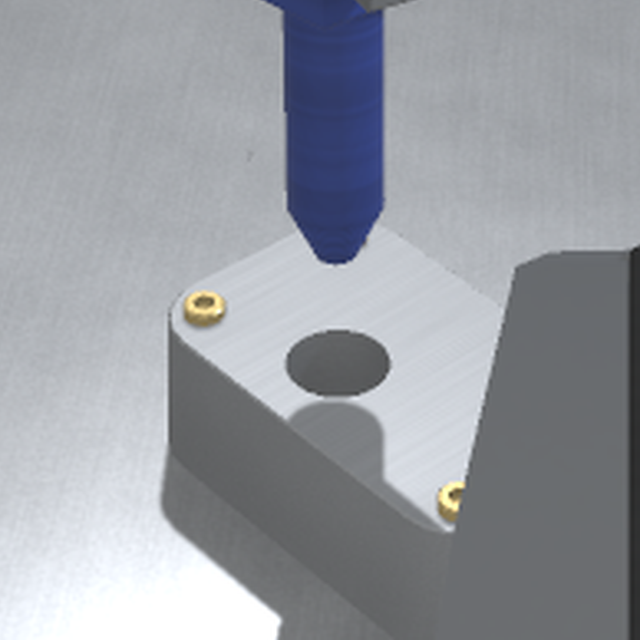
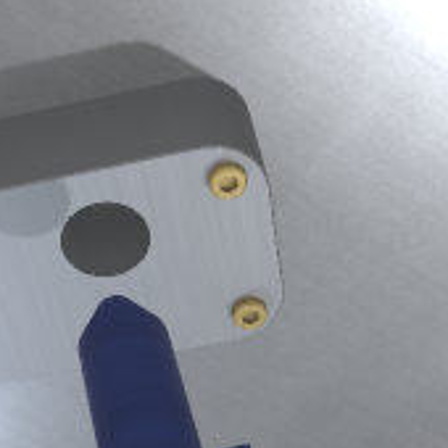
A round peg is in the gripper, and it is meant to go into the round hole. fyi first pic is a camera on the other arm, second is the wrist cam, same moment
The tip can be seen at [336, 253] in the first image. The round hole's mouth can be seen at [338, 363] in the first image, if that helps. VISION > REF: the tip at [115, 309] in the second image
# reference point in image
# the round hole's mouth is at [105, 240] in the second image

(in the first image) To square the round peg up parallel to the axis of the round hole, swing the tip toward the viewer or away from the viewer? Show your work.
Tip at [336, 253]
30 mm back along its center line: [333, 27]
If it were straight, that would be at [344, 40]
The difference has a component of 14.4 px away from the viewer
At about 4.78 px/mm, that's 14.4 / 4.78 = 3.0 mm
Its tail end leans asin(3.0 / 30) = 6° that way, so its tip points toward the viewer
So: away
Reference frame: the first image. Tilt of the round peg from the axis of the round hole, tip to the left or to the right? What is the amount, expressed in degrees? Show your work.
Tip at [336, 253]
30 mm back along its center line: [333, 27]
If it were straight, that would be at [344, 40]
The difference has a component of 11.2 px to the left
At about 8.89 px/mm, that's 11.2 / 8.89 = 1.3 mm
Its tail end leans asin(1.3 / 30) = 2° that way, so its tip points to the right
So: 2 degrees right
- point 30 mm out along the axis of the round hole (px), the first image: [345, 160]
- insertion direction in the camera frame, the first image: [-0.10, 0.88, 0.47]
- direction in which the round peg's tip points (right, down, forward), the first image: [-0.05, 0.92, 0.39]
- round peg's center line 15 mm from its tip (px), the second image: [134, 388]
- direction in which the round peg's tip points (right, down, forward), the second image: [-0.13, -0.66, 0.74]
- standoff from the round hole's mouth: 16.3 mm
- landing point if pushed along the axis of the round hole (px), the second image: [109, 237]
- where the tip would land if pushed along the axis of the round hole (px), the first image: [332, 361]
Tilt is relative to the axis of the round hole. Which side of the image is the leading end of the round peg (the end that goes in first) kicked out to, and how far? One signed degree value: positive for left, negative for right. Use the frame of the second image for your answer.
6°
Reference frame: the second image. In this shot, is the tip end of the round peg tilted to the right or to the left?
It's tilted to the left.
